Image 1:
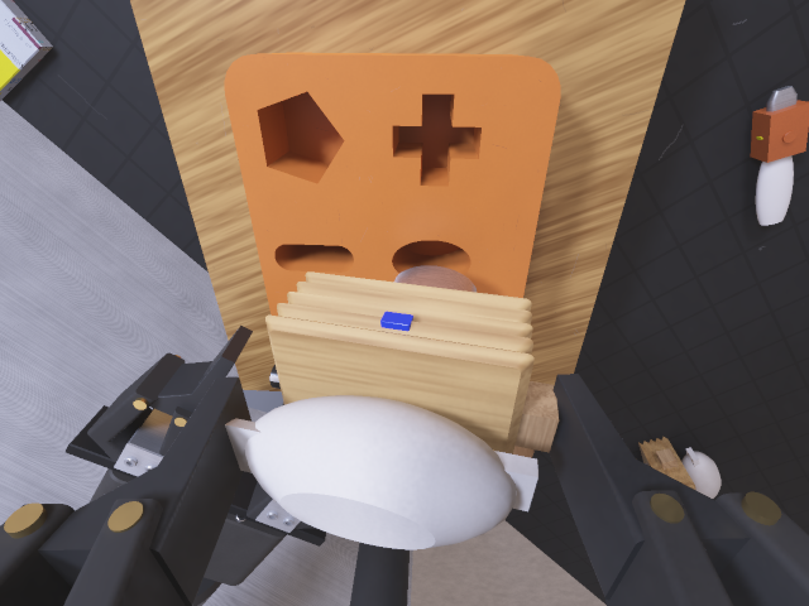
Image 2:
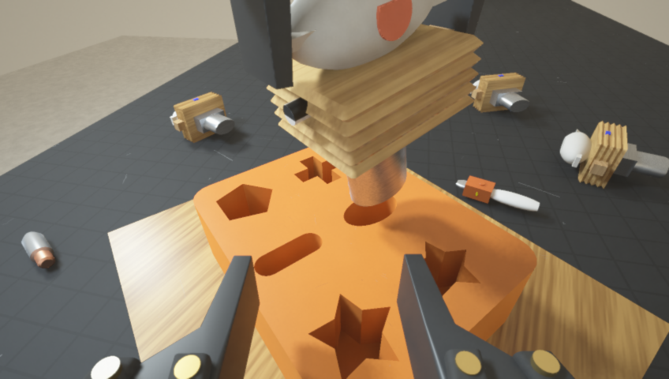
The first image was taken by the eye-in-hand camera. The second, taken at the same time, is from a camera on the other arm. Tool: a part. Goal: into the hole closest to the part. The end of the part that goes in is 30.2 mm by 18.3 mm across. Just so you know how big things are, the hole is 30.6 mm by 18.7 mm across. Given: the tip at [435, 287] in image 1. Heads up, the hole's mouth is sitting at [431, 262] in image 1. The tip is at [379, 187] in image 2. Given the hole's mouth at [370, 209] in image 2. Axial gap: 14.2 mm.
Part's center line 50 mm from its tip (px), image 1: [402, 383]
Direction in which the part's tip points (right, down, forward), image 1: [0.23, -0.52, 0.83]
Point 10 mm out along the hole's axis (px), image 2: [371, 193]
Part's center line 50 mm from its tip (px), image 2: [370, 86]
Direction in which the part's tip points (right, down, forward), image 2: [0.16, 0.71, 0.68]
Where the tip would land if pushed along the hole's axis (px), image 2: [377, 210]
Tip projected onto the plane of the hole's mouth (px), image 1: [435, 268]
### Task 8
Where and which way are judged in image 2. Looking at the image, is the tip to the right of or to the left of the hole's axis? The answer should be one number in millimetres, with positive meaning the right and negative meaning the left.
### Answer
3.2
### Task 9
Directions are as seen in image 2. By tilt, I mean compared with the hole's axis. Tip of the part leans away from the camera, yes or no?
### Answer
Yes
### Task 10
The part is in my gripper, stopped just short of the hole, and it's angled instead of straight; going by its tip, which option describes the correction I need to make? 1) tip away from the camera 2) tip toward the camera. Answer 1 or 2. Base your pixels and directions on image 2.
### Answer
2
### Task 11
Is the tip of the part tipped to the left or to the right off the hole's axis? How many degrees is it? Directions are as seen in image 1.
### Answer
Right, 10°
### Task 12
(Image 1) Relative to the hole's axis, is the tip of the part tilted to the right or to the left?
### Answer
Right
